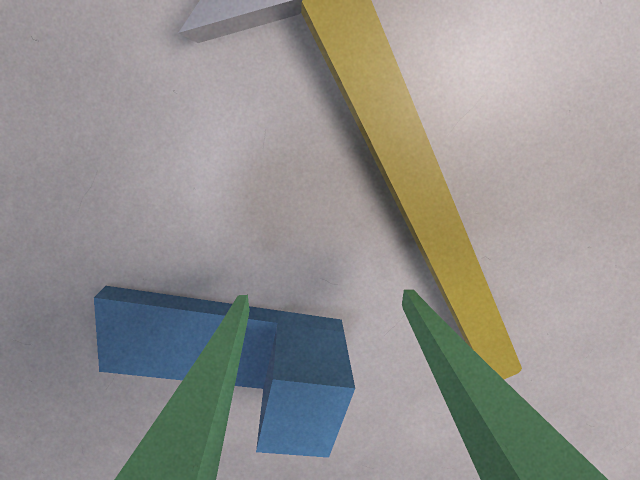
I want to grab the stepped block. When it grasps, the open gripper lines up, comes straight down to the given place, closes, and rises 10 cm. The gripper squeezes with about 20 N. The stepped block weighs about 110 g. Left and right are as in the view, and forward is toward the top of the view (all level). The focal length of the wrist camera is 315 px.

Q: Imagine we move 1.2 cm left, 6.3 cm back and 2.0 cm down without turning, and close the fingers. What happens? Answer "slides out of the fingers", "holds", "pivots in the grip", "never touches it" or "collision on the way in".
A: holds
